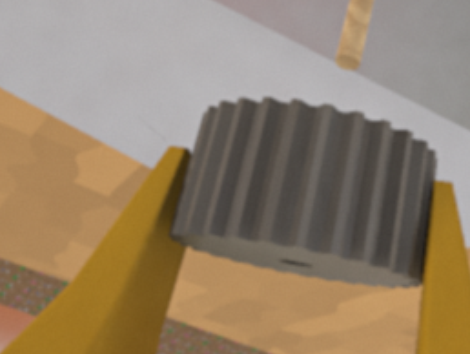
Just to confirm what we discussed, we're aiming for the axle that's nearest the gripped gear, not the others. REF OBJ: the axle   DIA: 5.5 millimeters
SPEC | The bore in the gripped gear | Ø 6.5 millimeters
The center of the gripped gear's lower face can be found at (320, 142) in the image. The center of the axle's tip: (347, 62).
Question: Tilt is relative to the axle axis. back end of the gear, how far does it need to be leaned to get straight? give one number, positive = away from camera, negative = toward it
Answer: -14.6°
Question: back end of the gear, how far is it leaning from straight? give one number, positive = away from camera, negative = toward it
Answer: +14.6°
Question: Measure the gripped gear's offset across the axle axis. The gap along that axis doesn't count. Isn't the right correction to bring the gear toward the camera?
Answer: Yes
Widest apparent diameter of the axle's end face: 25 px
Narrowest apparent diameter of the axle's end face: 15 px
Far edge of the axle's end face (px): (345, 69)
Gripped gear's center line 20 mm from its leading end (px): (299, 243)
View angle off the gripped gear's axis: 74.0 deg
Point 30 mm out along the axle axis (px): (319, 184)
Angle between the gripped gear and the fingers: 13.0 deg
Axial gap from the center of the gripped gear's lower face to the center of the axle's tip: 19.9 mm
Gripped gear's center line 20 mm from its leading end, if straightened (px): (297, 235)
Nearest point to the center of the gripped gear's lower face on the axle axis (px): (329, 139)
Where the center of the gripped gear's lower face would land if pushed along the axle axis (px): (338, 66)
